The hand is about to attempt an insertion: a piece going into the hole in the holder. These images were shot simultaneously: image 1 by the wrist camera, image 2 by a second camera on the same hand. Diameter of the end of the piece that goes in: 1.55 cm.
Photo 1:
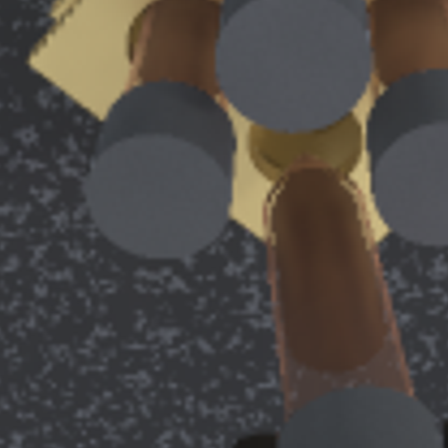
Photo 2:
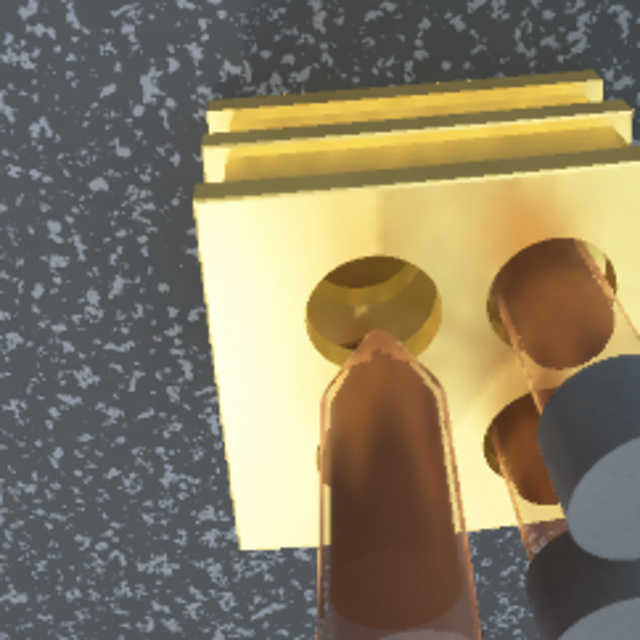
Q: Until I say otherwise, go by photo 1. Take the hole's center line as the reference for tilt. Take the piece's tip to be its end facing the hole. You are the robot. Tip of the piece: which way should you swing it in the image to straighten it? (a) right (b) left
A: a
